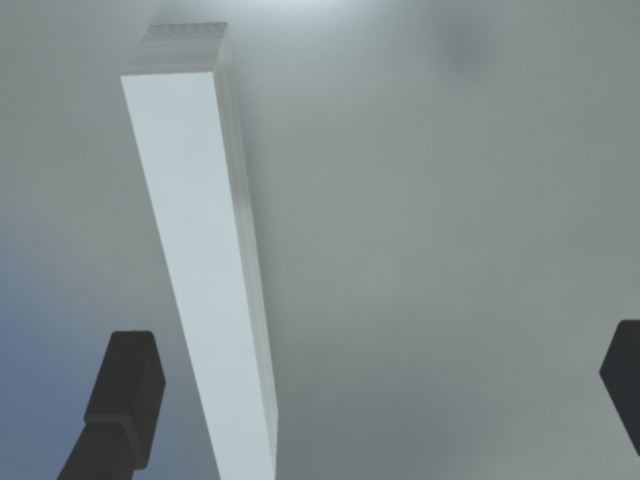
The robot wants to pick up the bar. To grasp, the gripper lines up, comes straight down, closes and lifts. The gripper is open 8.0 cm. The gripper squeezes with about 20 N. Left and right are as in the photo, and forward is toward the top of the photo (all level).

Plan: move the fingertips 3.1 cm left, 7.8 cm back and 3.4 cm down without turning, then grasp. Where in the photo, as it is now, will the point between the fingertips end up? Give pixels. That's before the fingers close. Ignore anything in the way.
(253, 444)

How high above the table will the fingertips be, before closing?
3.1 cm

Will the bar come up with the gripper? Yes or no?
No

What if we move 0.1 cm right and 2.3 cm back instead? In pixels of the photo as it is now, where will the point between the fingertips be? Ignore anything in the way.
(381, 426)

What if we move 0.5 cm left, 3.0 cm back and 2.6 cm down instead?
(345, 352)

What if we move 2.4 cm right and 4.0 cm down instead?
(471, 218)

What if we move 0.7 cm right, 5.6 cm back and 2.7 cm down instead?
(385, 414)

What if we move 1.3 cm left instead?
(312, 352)

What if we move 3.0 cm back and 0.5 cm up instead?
(375, 472)

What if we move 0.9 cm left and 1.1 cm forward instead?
(332, 306)
